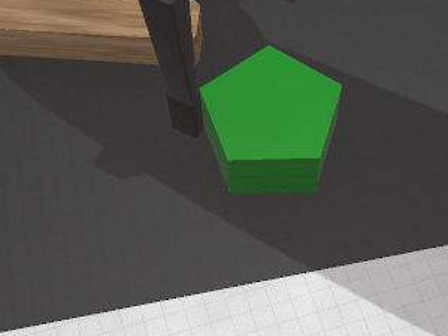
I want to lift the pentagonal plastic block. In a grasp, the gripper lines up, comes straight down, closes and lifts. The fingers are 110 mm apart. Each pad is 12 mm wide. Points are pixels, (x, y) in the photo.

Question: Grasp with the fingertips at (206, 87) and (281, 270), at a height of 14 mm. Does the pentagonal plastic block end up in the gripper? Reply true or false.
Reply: true
